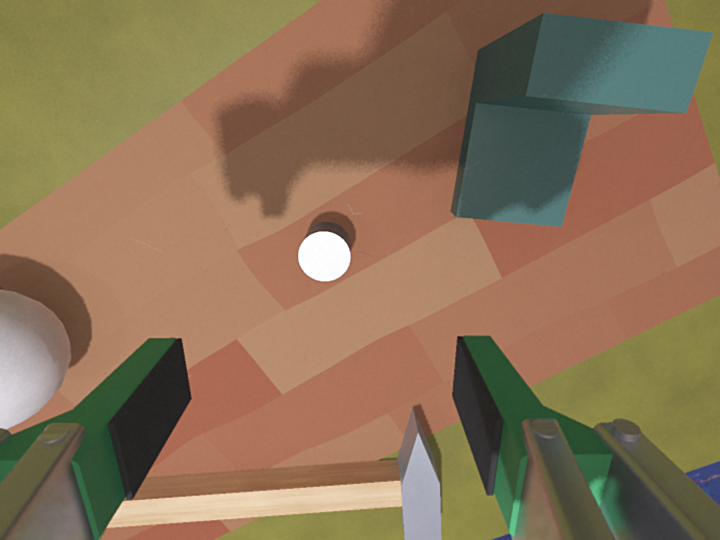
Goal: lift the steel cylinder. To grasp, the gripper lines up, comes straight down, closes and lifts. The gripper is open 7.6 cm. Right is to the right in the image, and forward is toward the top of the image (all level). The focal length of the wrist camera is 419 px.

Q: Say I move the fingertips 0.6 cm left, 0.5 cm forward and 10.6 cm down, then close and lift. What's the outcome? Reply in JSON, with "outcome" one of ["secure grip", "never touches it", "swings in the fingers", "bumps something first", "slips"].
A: {"outcome": "secure grip"}

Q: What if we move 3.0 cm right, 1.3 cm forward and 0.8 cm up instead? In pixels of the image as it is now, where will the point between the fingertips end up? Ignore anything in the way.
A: (433, 339)

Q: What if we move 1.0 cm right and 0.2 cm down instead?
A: (356, 363)

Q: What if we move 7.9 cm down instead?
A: (334, 272)

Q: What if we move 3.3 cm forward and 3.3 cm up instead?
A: (302, 312)

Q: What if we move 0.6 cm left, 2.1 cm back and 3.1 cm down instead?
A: (313, 369)

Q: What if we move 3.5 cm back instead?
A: (324, 463)

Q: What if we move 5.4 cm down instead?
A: (331, 294)

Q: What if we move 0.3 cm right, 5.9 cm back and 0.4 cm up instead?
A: (335, 531)
